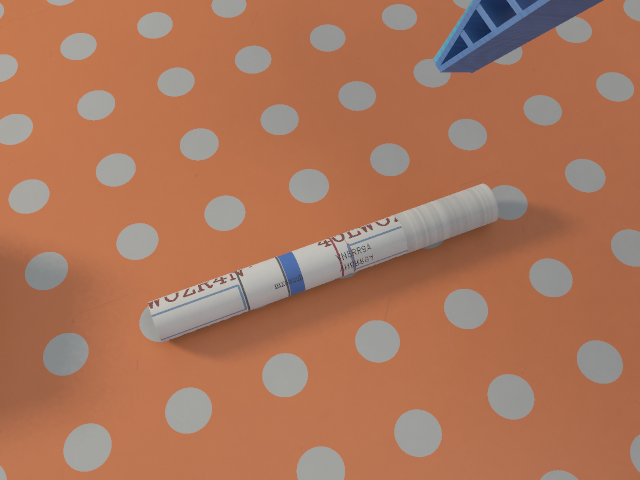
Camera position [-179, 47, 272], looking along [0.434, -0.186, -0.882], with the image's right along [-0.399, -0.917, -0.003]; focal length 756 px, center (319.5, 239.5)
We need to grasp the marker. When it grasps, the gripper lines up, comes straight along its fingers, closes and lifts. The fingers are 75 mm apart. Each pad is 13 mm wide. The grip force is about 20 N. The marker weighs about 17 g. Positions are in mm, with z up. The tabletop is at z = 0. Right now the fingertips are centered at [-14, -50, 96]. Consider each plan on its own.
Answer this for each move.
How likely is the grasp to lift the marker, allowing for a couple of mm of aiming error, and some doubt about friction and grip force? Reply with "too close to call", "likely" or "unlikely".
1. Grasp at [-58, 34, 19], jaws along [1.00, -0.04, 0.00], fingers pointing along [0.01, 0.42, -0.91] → unlikely
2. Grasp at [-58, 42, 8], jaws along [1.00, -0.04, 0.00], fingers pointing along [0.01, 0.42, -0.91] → likely
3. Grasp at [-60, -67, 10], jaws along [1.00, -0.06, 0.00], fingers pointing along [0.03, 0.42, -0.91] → likely
